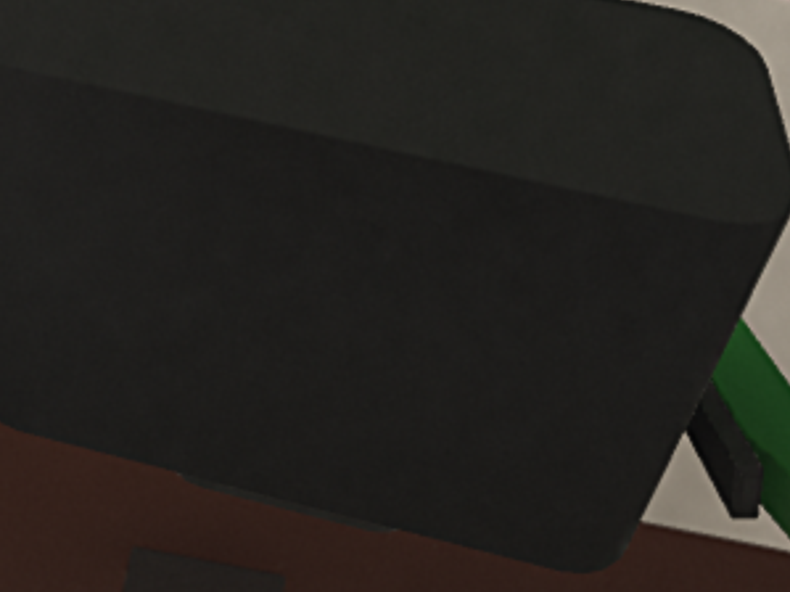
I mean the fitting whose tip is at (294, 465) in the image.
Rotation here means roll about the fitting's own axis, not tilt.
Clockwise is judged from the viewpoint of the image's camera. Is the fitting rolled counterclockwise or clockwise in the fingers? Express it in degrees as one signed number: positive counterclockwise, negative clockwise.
-11
